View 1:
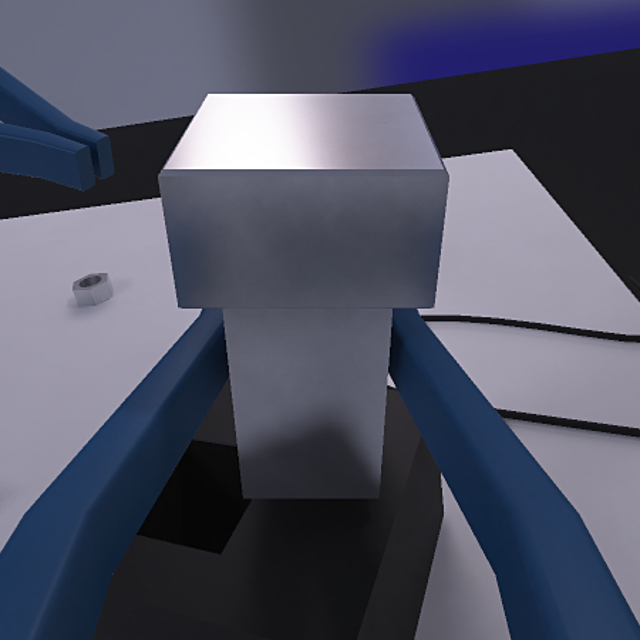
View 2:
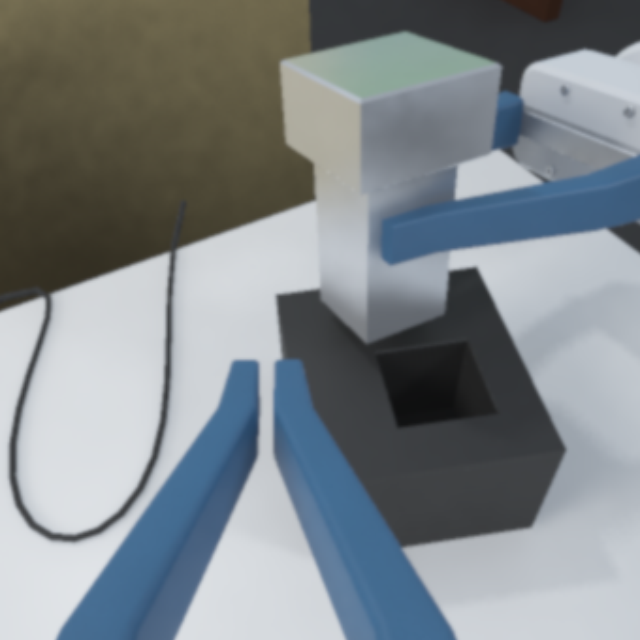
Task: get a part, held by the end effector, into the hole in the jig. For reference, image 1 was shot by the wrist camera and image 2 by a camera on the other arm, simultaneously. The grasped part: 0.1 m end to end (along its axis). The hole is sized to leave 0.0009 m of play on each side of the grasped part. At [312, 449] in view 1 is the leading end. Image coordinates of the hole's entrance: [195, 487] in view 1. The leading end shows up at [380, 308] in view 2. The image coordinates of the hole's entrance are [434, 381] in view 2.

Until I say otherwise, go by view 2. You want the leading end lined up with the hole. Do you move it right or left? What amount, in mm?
right, 24.9 mm
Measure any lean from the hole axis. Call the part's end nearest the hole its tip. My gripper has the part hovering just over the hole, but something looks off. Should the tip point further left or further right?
Further left.
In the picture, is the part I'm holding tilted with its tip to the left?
No
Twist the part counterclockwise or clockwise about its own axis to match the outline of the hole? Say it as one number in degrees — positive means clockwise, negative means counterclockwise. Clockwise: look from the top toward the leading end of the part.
20
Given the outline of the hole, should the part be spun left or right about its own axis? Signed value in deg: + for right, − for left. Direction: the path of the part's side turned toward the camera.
-20
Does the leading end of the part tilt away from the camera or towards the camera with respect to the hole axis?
towards
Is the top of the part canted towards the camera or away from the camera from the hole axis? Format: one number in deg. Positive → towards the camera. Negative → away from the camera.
-9
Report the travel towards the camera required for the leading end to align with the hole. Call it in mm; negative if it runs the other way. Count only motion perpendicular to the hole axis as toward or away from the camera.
29.6
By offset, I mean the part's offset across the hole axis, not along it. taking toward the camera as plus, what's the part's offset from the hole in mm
-29.6 mm
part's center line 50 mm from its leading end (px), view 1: [310, 315]
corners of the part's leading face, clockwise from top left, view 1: [259, 408], [367, 408], [374, 497], [247, 497]
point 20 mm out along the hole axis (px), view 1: [179, 440]
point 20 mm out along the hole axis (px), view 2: [439, 348]
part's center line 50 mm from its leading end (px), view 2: [383, 200]
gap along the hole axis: 9.4 mm
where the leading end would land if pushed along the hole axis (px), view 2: [380, 323]
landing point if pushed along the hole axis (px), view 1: [317, 472]
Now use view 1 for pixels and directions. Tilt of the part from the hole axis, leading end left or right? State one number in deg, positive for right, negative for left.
-7
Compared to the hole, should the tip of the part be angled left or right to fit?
Right.
